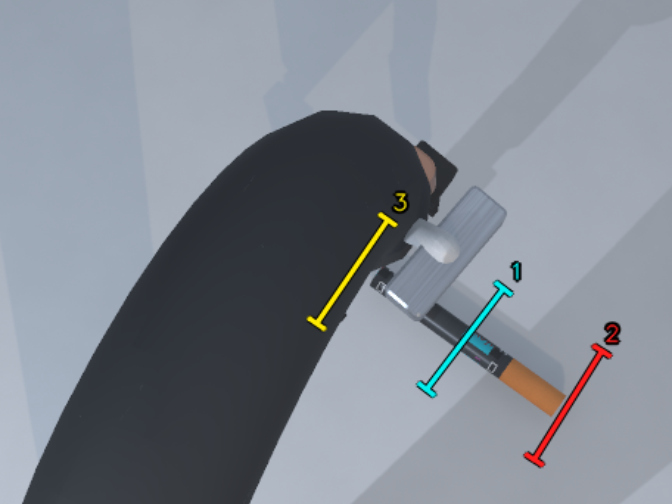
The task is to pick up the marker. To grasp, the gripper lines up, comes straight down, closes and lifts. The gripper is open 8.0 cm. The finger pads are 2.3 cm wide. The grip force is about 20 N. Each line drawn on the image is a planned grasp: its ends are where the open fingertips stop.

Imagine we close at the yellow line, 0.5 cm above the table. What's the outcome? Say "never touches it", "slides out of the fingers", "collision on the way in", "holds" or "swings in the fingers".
never touches it
